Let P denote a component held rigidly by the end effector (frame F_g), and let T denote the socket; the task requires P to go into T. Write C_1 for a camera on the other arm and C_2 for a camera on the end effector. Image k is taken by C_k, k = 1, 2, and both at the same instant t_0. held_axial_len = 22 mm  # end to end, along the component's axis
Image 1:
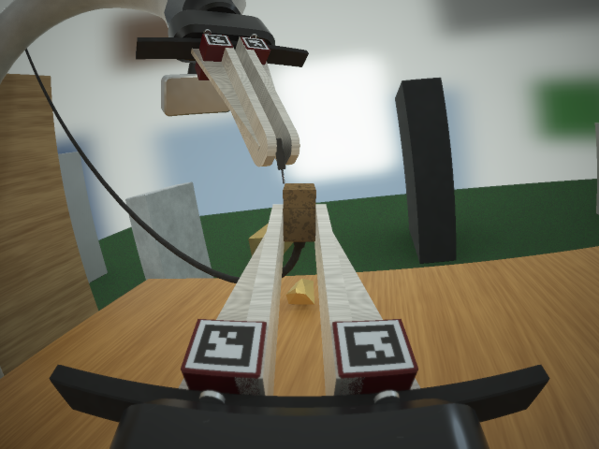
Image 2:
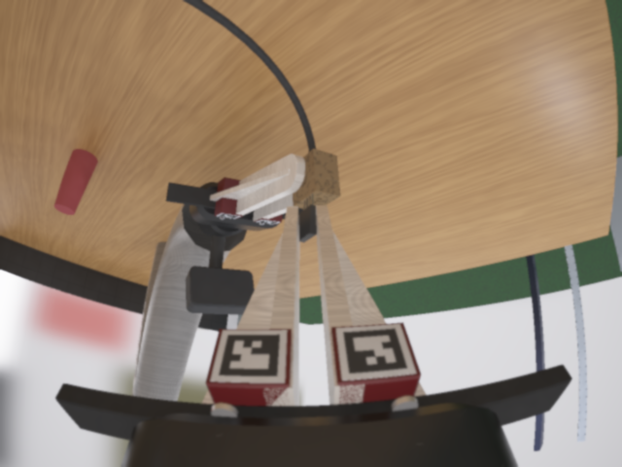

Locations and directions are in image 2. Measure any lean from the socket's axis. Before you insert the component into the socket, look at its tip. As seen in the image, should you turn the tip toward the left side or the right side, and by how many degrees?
The left side, 4 degrees
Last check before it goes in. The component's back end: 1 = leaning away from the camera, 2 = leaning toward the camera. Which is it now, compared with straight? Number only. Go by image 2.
2
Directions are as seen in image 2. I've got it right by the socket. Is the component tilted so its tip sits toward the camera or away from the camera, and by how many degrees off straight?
Tip away from the camera, 8°
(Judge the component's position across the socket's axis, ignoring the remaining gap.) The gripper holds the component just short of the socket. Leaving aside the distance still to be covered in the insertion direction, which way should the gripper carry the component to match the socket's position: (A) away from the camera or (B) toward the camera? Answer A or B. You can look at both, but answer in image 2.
A
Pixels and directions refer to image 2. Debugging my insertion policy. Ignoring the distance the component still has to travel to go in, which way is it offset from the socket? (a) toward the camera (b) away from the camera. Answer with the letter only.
a
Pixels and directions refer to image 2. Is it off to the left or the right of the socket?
left
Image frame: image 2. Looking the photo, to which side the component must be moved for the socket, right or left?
Right
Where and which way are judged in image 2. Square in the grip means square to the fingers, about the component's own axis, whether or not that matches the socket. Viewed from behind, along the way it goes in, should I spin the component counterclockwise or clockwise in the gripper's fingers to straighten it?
counterclockwise
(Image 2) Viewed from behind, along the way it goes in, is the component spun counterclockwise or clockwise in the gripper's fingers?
clockwise
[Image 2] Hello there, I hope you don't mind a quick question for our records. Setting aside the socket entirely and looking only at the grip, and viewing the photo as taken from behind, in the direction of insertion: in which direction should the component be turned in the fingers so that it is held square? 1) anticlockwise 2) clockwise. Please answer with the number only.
1
